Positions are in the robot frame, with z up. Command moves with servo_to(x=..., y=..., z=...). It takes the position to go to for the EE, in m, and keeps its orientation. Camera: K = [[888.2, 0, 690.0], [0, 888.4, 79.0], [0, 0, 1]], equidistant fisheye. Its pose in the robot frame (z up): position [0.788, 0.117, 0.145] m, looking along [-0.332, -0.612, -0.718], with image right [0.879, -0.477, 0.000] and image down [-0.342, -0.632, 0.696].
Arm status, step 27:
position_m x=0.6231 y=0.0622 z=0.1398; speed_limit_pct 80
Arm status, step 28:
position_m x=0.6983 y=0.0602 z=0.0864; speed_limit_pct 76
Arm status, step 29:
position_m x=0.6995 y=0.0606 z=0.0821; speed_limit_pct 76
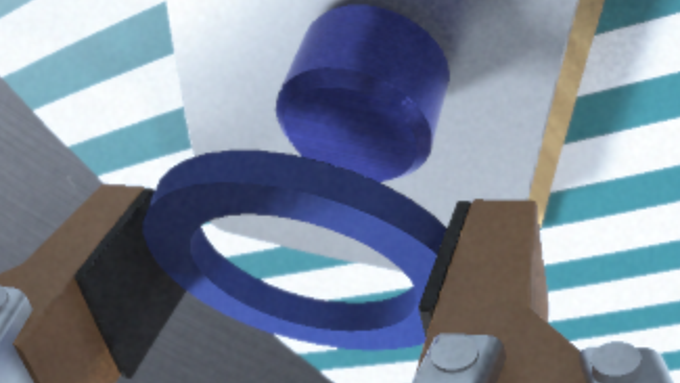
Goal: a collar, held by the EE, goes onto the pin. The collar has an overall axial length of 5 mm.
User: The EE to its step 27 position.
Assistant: servo_to(x=0.6231, y=0.0622, z=0.1398)
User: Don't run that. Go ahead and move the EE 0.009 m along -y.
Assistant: servo_to(x=0.6995, y=0.0516, z=0.0821)
